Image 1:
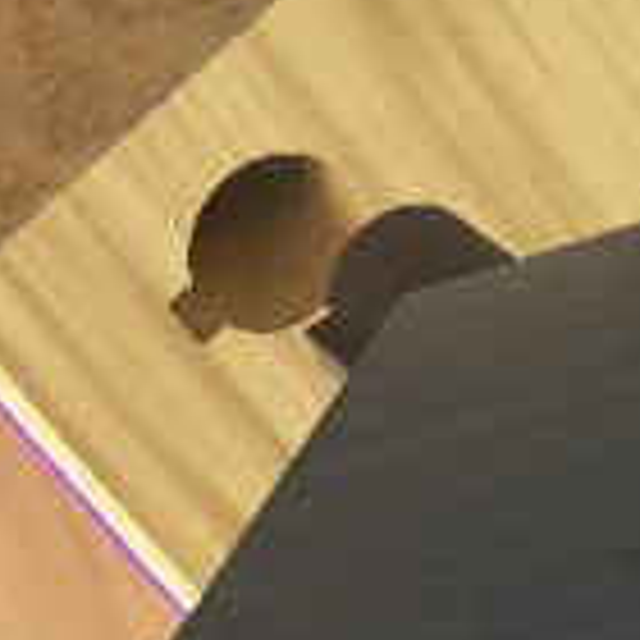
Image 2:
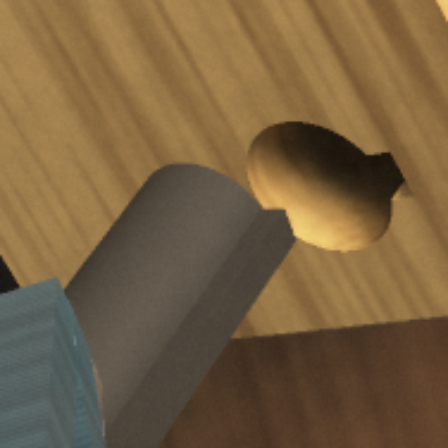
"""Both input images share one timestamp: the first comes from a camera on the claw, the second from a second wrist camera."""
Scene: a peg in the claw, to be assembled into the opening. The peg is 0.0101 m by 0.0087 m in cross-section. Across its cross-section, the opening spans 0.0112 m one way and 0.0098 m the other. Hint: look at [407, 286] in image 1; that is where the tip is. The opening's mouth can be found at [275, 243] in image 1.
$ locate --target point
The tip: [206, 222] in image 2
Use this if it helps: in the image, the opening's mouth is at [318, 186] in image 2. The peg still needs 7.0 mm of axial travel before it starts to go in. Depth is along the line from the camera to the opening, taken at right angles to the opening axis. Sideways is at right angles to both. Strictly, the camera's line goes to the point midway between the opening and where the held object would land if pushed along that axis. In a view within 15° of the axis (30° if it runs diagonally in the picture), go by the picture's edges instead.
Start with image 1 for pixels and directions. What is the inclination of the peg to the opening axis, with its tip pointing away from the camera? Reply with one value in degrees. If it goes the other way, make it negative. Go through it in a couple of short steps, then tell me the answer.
If it were straight, the peg would be seen about 33° from end-on
It's seen about 33° from end-on
Its tail end leans 33 - 33 = 0°
=> 0
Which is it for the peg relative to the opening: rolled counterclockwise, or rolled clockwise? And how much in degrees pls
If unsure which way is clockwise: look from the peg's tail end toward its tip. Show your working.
Across its tip, its midline runs from [323, 340] to [489, 232]
Matched to the opening, that would run from [332, 354] to [481, 218]
So it's rolled about 11° clockwise
=> Clockwise, 11°
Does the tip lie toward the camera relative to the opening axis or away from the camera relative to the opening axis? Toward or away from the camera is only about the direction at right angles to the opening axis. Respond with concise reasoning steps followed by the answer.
Image 1: tip at [407, 286], opening at [275, 243]
Image 2: tip at [206, 222], opening at [318, 186]
Let g be the gap along the axis, d the offset away from image 1's camera, and s the offset downward in image 1
s ≈ -2.2 mm
In image 1 it looks 6.6 mm out along the axis: 0.51 g + 0.86 d + 0.01 s = 6.6
In image 2 it looks 5.6 mm out along the axis: 0.73 g - 0.25 d - 0.64 s = 5.6
Solving: g = 7.0 mm, d = 3.6 mm
=> Away
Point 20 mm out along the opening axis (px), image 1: [452, 376]
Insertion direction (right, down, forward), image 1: [-0.51, -0.19, 0.84]
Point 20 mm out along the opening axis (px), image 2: [165, 399]
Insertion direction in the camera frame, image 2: [0.51, -0.53, 0.68]
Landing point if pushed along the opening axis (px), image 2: [258, 154]
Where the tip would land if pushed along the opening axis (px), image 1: [347, 243]
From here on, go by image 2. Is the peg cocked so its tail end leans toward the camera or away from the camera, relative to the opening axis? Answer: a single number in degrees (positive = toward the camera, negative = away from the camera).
1
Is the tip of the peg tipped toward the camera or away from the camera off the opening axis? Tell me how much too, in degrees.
Away, 1°
